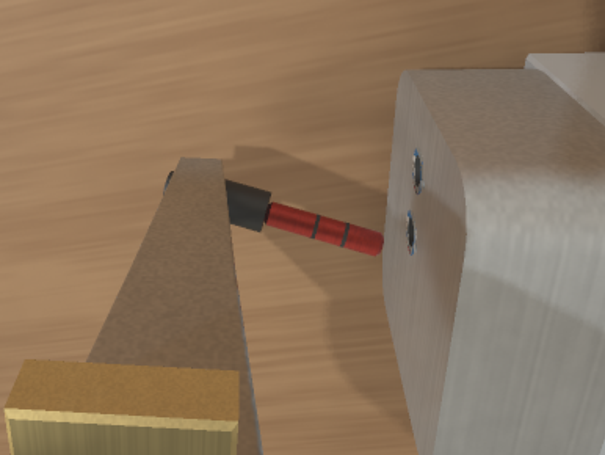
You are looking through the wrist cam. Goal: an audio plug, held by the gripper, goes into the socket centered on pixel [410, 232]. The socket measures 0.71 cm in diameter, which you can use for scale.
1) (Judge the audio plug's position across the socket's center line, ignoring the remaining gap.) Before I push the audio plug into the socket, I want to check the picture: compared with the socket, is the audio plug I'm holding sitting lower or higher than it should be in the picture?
lower

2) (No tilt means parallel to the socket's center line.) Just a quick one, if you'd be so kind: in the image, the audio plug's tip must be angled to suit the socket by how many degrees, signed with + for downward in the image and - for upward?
-15°

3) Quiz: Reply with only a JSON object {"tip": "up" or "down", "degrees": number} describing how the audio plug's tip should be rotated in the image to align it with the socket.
{"tip": "up", "degrees": 15}

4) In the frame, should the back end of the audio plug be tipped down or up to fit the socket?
down

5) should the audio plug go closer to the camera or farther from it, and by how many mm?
closer to the camera, 6.5 mm

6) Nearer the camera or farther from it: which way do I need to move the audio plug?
Nearer the camera.
